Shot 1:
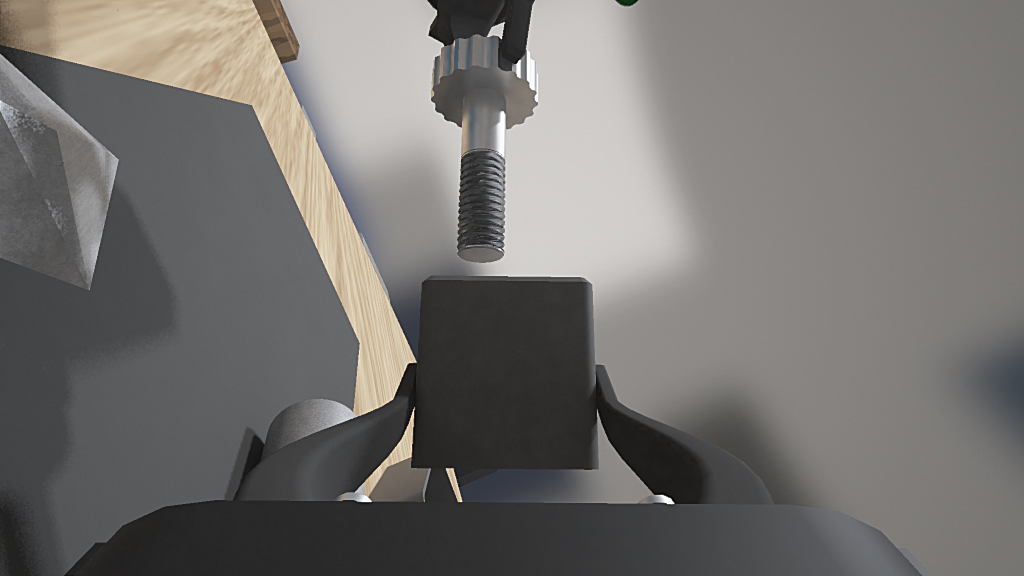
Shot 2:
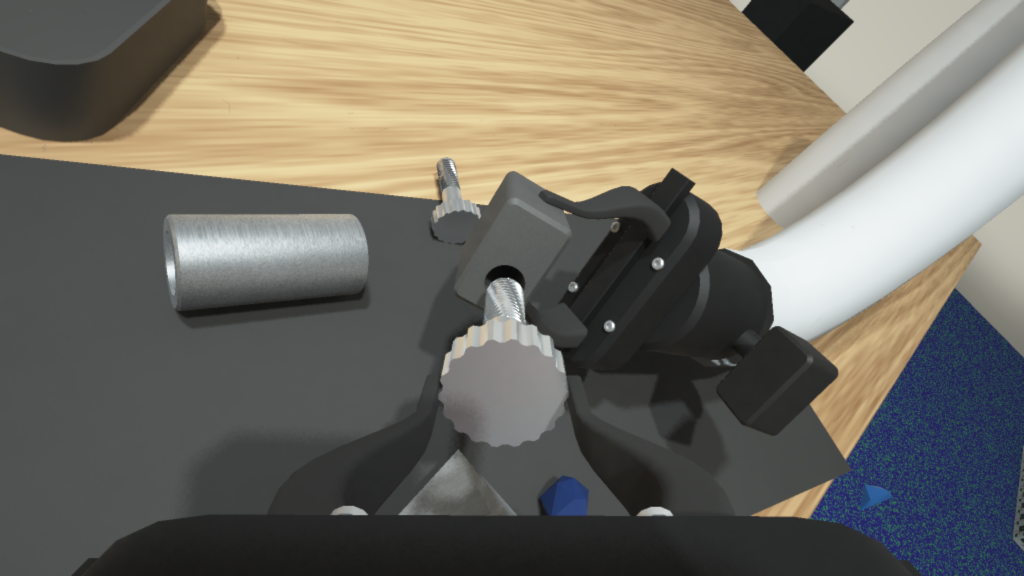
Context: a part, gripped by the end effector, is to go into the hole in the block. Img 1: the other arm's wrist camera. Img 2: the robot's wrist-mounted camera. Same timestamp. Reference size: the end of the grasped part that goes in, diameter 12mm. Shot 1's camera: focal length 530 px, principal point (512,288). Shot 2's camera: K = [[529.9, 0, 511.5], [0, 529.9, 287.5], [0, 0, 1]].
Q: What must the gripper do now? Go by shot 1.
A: It's lined up and straight, so slide it straight in.
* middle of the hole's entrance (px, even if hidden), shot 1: (479,287)
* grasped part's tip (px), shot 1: (480,255)
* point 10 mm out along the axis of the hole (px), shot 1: (480,248)
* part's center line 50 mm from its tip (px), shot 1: (485,82)
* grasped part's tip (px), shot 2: (504,294)
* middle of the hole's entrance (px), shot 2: (504,284)
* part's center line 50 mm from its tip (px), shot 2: (503,387)
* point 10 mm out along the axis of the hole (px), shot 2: (504,297)
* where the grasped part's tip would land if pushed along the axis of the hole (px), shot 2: (504,284)
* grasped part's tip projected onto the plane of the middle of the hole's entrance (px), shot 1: (479,287)
